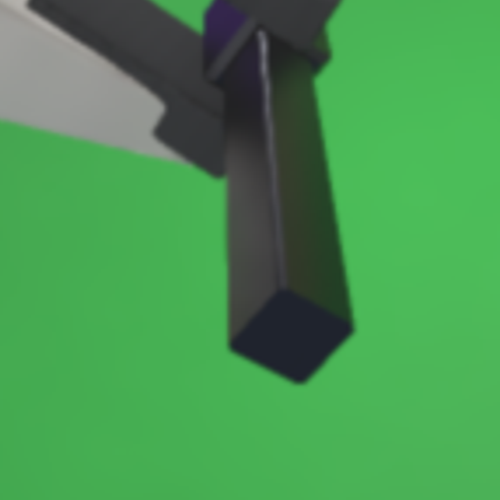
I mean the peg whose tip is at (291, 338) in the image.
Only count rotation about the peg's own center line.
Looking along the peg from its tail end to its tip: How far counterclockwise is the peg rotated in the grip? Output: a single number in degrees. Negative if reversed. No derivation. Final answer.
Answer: +5
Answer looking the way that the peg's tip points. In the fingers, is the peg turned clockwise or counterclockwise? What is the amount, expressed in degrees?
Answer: 5° counterclockwise
